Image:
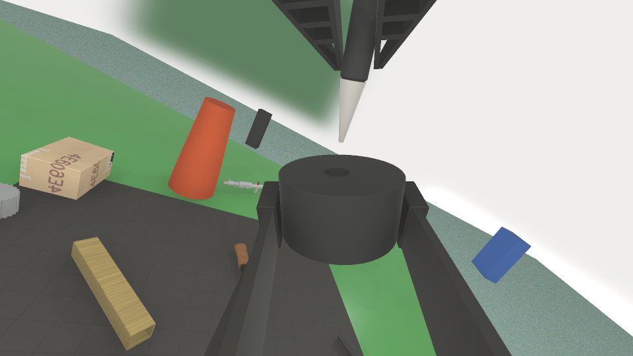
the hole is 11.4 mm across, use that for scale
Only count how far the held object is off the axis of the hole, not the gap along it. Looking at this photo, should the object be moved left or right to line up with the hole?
It should be moved left.
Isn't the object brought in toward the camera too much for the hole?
No
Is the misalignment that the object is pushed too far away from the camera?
Yes
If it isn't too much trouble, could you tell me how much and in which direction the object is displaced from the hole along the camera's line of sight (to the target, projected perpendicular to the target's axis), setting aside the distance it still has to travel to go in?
5.7 mm away from the camera
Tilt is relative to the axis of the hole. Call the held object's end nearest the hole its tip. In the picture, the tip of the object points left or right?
left
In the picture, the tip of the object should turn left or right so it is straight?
right
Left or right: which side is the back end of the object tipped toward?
Right
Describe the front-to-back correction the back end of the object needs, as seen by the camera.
Leaning away from the camera
